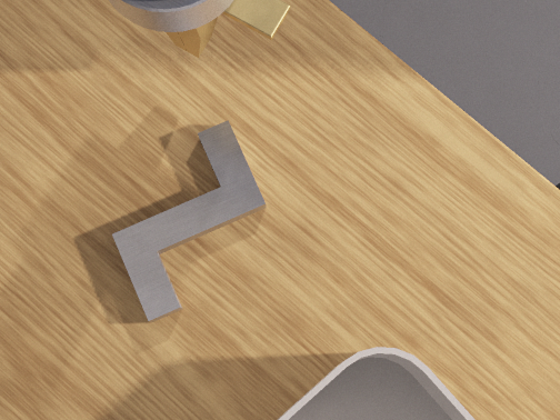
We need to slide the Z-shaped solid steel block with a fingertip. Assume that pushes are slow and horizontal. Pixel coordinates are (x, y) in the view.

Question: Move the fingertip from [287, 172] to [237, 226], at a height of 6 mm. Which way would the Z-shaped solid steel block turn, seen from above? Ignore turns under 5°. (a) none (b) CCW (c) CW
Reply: c
